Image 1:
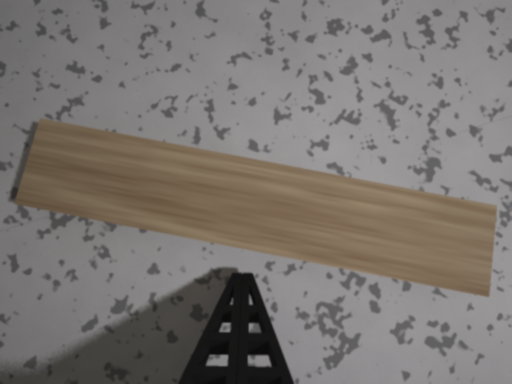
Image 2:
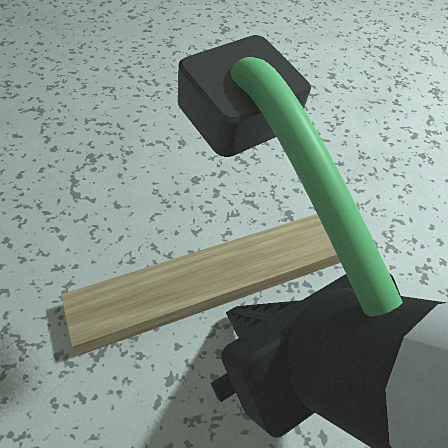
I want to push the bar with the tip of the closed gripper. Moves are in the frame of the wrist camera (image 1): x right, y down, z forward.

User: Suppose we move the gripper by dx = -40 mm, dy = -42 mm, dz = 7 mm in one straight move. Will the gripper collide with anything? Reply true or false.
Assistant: true

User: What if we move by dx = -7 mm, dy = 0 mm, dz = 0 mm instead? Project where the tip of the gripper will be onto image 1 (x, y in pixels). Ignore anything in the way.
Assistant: (227, 276)

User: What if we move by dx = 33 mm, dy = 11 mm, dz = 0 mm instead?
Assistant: (314, 300)
